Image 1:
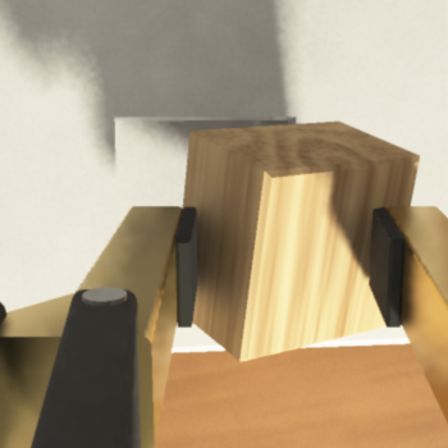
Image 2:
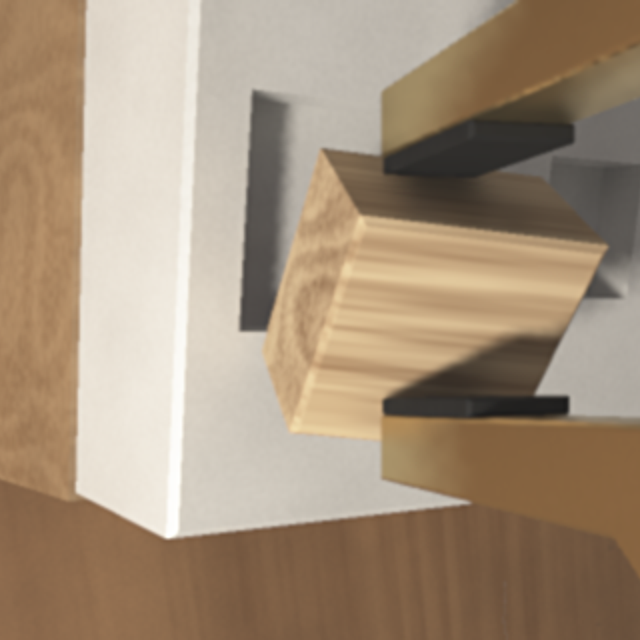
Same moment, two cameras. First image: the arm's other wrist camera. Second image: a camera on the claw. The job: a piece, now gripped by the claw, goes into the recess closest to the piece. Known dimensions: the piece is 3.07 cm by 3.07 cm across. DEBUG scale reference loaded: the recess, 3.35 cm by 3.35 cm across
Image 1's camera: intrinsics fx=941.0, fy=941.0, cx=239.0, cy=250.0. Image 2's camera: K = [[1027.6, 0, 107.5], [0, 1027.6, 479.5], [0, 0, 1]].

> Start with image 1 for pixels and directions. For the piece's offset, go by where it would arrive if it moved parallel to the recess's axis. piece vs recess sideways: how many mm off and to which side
6.6 mm, right
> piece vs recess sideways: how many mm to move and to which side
6.6 mm, left
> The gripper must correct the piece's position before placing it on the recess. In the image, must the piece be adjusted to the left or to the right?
To the left
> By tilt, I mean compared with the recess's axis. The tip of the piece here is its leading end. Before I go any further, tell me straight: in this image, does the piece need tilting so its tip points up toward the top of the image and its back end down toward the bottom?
No
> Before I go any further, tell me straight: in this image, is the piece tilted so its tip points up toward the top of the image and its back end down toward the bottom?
Yes
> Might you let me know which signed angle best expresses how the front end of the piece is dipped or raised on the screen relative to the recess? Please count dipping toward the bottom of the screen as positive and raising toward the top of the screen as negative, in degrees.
-19°
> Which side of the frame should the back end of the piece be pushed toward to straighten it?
Left
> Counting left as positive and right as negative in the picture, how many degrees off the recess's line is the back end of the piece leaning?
-27°
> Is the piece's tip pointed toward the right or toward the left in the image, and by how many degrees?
Toward the left, 27°
